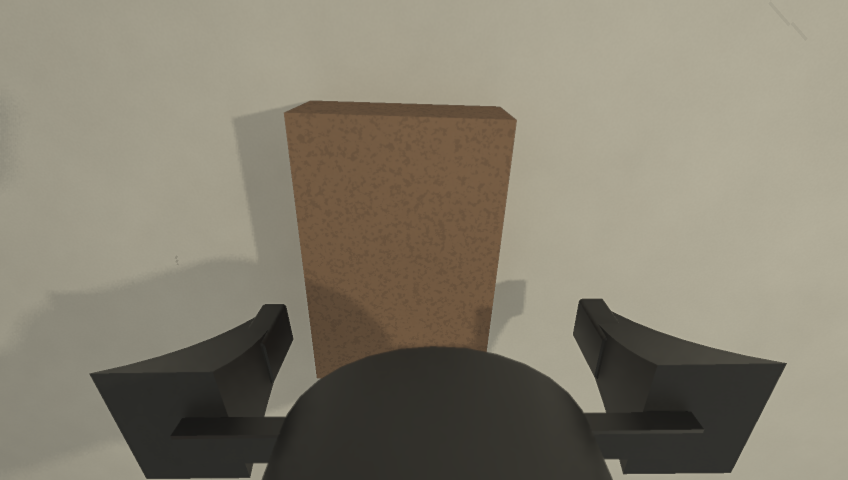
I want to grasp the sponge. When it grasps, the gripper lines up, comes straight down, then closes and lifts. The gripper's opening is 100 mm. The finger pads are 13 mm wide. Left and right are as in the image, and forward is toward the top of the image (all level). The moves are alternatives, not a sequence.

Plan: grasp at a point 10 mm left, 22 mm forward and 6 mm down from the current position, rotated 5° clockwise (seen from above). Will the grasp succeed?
Yes

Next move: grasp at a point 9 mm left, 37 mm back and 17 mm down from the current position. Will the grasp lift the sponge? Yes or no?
No

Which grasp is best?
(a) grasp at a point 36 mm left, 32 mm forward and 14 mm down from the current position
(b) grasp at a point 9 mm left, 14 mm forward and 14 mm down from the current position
(b)

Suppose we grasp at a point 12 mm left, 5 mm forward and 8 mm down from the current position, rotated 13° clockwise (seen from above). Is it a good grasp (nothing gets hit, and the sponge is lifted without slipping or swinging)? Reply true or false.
true

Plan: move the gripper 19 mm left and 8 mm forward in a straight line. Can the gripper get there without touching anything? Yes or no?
Yes

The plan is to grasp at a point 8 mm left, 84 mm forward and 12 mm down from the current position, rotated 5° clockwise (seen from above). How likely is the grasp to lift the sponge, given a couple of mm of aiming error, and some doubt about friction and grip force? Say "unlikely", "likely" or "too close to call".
unlikely

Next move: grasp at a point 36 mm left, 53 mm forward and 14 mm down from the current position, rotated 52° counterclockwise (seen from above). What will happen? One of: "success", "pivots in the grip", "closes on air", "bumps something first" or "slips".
slips

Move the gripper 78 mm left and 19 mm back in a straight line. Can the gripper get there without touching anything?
No.

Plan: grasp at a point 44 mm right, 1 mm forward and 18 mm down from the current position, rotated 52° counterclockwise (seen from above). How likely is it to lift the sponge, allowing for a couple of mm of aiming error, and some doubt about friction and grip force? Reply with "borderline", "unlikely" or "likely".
unlikely

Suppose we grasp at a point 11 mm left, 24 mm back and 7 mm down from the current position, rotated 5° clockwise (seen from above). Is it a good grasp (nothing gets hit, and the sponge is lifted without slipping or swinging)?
Yes

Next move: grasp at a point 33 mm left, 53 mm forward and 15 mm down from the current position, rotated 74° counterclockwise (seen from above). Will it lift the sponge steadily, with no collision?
No

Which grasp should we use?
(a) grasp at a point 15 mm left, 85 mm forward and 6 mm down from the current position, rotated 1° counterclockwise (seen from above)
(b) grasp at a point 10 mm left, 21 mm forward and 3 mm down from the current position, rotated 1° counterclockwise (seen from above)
(b)

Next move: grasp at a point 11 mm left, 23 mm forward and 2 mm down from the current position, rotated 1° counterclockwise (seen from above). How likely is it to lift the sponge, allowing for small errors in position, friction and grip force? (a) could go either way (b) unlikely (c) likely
c

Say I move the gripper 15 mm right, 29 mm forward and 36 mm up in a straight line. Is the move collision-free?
Yes.
